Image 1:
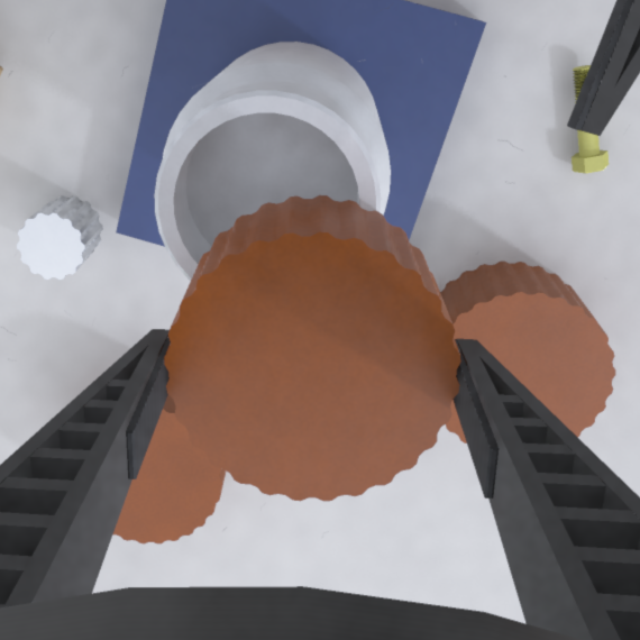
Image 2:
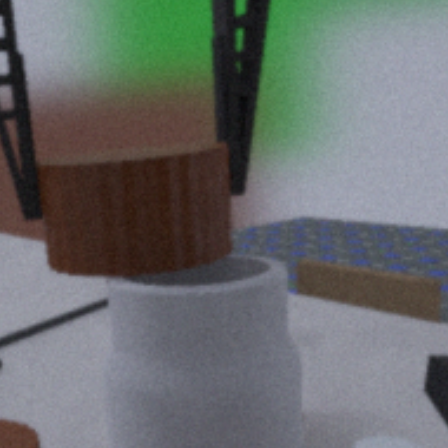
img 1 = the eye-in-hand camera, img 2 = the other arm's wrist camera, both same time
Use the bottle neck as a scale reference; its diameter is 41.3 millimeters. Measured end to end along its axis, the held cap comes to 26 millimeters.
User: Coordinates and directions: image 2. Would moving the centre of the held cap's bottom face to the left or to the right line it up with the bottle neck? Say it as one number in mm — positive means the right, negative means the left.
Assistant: 13
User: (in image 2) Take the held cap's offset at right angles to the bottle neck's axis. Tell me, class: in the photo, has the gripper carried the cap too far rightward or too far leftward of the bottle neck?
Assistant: It has carried it too far leftward.
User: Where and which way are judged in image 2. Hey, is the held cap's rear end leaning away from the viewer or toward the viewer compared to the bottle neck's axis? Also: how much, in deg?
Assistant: 1.2 deg toward
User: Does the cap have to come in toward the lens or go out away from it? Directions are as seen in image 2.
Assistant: in
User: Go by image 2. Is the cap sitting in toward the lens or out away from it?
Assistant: out
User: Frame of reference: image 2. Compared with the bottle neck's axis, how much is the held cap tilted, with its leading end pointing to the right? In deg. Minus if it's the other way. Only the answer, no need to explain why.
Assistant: 0.8
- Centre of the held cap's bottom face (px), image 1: x=311, y=318
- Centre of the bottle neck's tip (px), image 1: x=265, y=207
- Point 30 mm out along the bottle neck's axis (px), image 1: x=249, y=256
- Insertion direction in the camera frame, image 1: [0.14, -0.36, 0.92]
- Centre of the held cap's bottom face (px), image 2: x=139, y=255
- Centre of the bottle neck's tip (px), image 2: x=195, y=270
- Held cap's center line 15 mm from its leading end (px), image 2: x=134, y=196
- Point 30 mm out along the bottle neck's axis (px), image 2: x=188, y=136
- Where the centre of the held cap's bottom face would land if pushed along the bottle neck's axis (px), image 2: x=139, y=259
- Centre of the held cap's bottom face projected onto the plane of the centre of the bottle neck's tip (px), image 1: x=311, y=316
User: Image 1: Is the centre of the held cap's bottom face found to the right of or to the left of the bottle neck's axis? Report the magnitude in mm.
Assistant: 12 mm right
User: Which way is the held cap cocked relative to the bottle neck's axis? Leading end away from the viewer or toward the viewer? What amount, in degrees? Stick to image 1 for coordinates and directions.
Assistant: 1.1 deg away
